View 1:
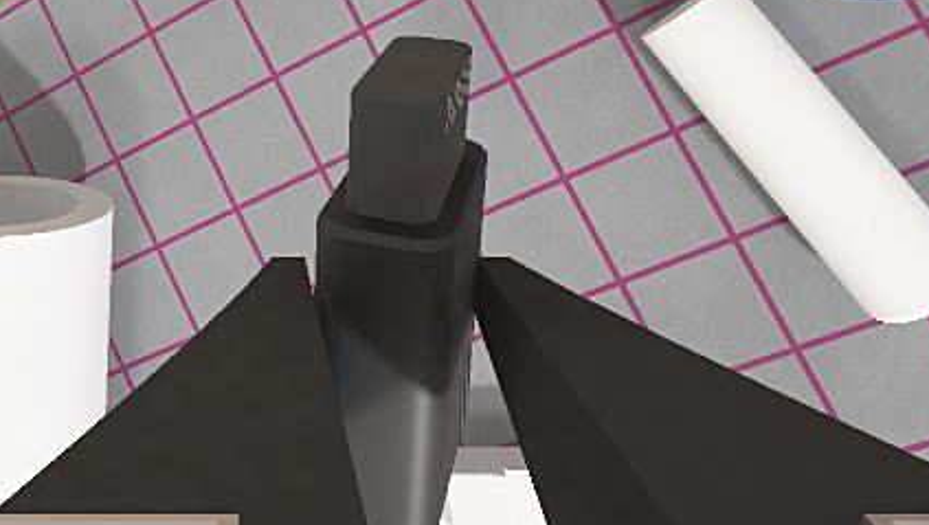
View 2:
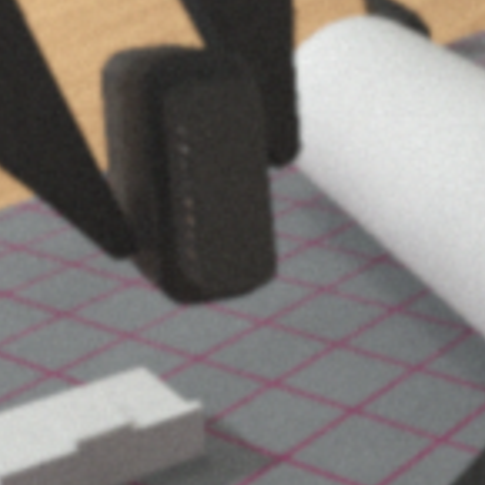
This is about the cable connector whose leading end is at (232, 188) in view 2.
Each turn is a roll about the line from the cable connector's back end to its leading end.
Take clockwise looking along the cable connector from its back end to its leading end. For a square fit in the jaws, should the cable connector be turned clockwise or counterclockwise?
Clockwise
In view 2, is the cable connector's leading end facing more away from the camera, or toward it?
Toward
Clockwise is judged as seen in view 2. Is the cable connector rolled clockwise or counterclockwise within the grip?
Clockwise
